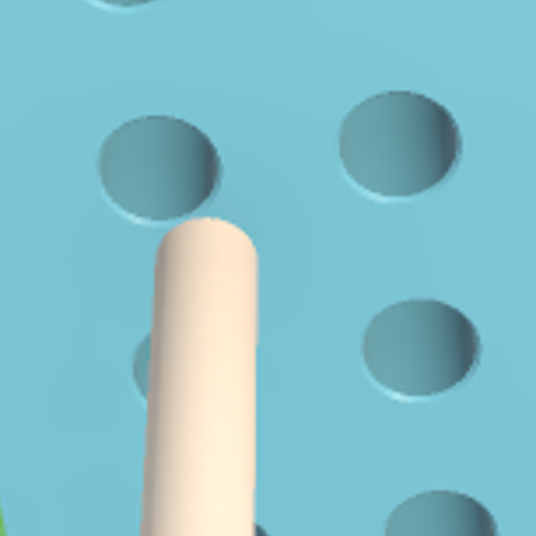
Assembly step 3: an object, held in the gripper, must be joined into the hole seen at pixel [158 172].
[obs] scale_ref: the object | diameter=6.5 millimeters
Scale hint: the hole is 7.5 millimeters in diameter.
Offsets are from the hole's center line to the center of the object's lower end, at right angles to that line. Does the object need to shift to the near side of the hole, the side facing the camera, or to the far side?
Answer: near
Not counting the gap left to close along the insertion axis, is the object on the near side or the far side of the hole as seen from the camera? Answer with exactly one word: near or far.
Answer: far
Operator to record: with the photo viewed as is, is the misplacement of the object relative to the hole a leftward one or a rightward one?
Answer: Rightward
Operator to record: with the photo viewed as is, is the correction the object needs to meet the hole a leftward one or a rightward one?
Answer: Leftward
